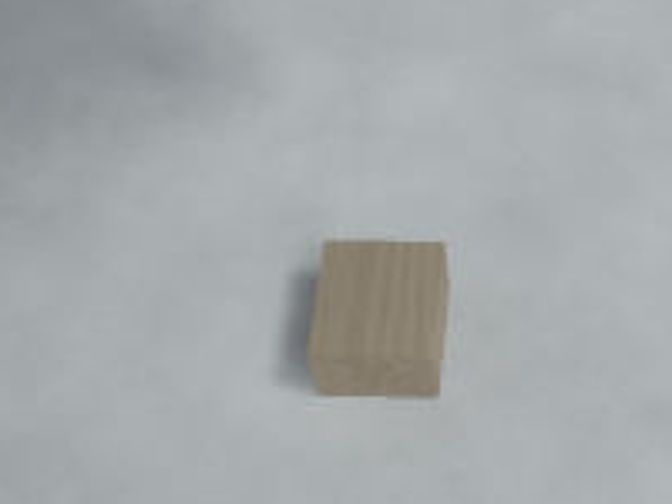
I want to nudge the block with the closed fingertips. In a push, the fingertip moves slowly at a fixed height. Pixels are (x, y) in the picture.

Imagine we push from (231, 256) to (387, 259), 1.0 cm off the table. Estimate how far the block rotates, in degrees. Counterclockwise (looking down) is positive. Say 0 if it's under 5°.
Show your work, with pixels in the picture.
In the picture, it goes mostly right.
The center of mass is at (381, 318). Projected to the push's height, it's at (380, 311).
The push's line passes above the center of mass.
Pushing right, above the center of mass, turns it clockwise.
Answer: -45
